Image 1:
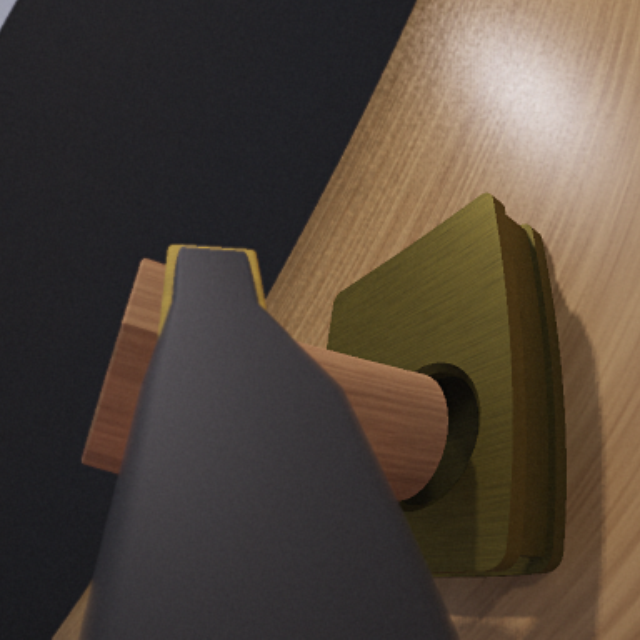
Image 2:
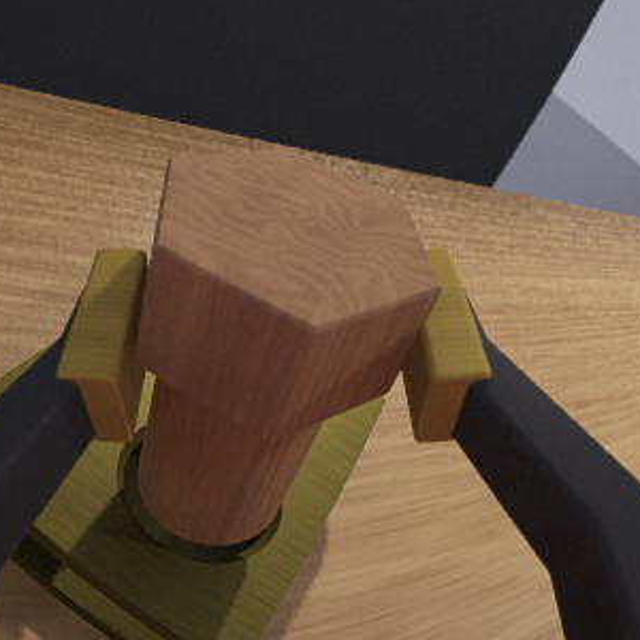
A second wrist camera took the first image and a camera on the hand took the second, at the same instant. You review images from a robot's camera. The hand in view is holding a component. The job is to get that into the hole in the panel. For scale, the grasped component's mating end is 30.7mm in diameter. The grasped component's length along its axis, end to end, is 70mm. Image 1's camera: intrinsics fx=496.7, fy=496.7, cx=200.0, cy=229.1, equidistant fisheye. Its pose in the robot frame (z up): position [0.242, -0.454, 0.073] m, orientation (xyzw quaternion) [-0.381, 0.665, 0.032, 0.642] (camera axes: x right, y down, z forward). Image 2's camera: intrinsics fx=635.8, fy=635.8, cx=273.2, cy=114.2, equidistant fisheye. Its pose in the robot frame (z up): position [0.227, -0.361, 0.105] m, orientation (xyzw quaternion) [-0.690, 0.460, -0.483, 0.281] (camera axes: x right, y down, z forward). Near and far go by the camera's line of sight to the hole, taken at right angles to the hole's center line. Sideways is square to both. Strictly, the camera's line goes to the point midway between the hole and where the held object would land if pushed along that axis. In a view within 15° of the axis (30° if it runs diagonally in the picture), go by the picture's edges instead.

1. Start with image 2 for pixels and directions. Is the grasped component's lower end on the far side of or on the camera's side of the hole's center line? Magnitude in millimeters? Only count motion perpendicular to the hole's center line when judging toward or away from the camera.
Camera's side, 1.9 mm
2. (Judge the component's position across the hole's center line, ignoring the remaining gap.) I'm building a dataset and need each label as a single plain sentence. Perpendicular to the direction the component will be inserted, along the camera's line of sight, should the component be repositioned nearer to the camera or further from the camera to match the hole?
It should be repositioned further from the camera.
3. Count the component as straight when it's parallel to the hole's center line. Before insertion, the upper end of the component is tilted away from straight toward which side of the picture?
Left
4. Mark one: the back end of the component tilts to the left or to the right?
left
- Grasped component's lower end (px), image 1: [406, 436]
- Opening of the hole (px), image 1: [419, 435]
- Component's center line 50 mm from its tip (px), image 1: [203, 391]
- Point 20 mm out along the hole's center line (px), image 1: [359, 413]
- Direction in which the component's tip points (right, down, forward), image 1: [0.95, 0.31, 0.09]
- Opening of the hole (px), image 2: [202, 486]
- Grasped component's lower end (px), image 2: [210, 482]
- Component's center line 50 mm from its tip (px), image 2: [265, 320]
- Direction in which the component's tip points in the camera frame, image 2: [-0.24, 0.89, 0.40]
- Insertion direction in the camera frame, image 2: [-0.41, 0.83, 0.38]
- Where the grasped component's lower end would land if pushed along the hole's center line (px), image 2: [201, 494]
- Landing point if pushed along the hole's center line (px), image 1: [421, 442]
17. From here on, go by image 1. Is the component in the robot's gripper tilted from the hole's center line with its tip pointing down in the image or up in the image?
Up
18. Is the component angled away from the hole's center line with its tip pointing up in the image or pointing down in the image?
Up
